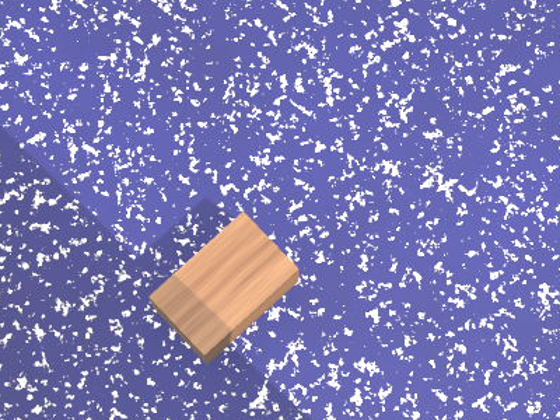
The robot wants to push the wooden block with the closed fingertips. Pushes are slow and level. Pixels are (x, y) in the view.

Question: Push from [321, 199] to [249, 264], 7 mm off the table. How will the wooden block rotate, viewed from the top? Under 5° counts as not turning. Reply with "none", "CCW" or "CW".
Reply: none
